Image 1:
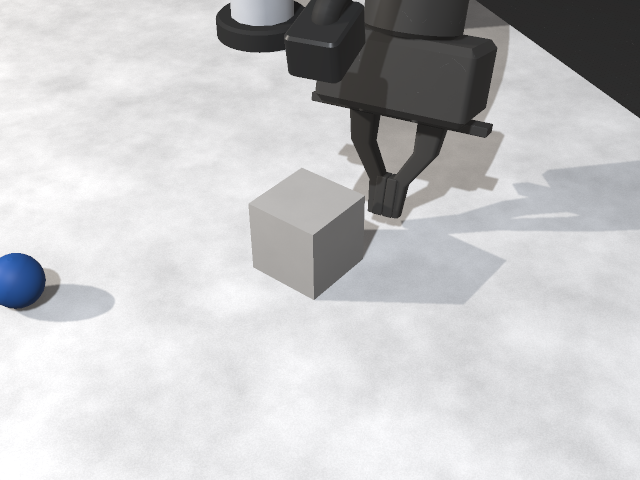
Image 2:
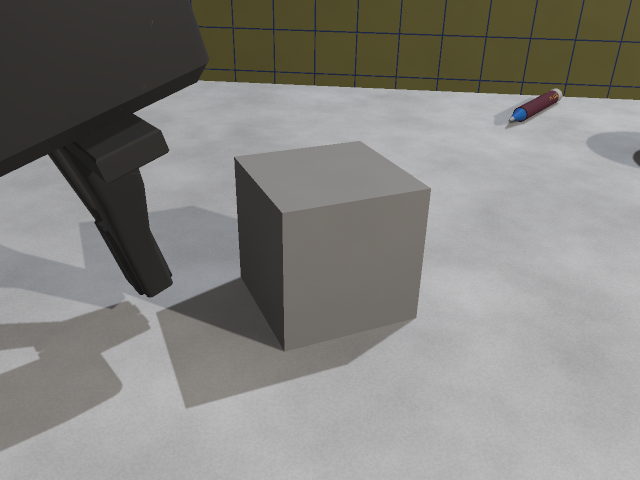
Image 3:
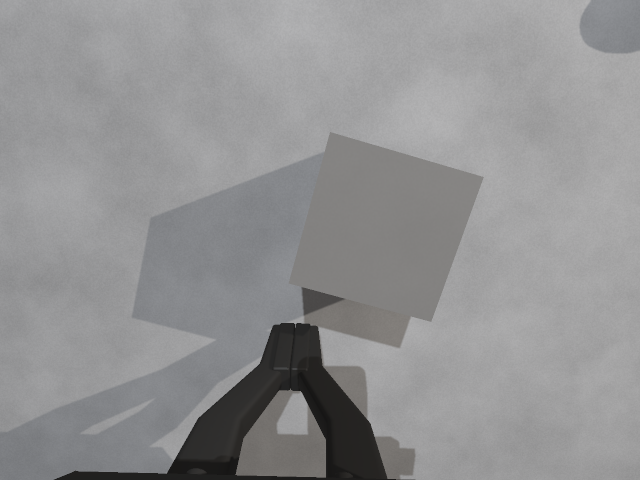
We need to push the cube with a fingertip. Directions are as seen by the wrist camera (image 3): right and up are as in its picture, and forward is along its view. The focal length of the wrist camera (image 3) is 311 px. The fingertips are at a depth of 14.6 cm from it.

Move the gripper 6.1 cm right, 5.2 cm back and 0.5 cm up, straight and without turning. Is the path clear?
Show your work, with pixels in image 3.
Path of the gripper's tip: [295, 333] to [484, 367]
Height above the table: 1.3 cm to 6.3 cm
Nothing is in the way.
Answer: Yes.

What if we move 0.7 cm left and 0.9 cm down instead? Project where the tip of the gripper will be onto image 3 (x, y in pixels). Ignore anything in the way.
[281, 352]

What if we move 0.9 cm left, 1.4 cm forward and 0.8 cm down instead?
[279, 340]

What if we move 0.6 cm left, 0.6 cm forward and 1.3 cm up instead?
[283, 303]

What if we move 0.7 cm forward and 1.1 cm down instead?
[296, 351]

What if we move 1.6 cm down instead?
[295, 367]
